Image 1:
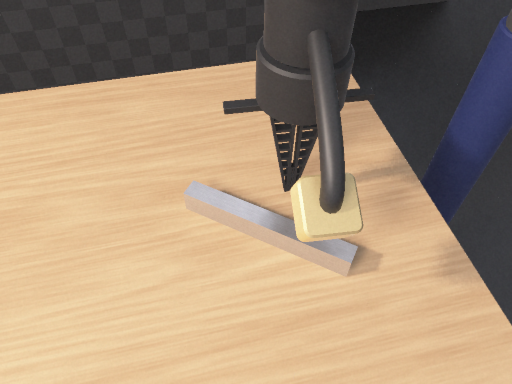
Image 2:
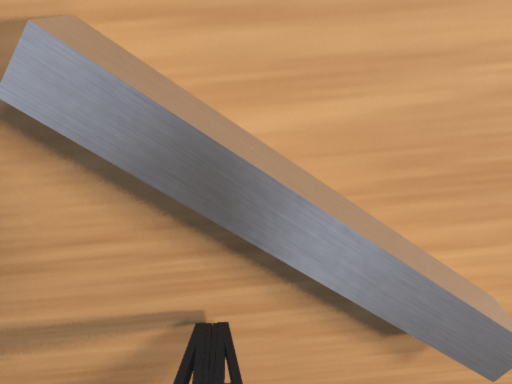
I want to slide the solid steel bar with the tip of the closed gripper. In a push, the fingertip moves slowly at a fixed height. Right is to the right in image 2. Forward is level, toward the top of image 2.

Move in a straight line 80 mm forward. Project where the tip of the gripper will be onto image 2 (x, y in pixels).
(195, 92)

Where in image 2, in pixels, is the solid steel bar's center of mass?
(312, 224)

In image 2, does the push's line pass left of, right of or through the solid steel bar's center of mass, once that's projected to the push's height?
Left of it

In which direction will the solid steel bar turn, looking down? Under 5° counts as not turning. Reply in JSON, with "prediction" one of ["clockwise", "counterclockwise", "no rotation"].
{"prediction": "clockwise"}
